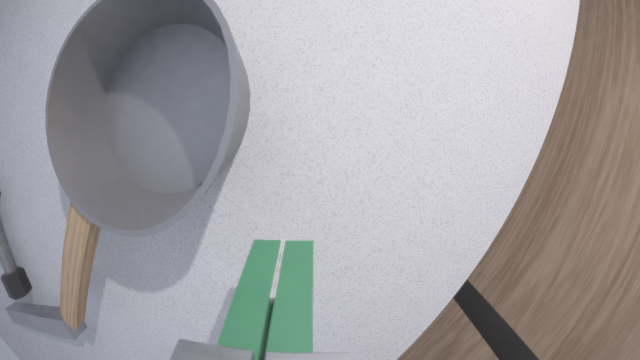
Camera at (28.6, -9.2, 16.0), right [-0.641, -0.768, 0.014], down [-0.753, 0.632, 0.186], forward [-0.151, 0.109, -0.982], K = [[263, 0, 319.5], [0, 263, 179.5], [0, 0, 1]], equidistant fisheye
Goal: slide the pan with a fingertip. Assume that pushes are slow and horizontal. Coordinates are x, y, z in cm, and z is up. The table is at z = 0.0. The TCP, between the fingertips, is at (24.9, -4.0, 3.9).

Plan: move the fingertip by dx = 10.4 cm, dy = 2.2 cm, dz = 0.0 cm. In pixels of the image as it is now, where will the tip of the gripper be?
(133, 131)

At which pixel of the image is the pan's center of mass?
(140, 120)

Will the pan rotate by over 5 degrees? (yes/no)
no
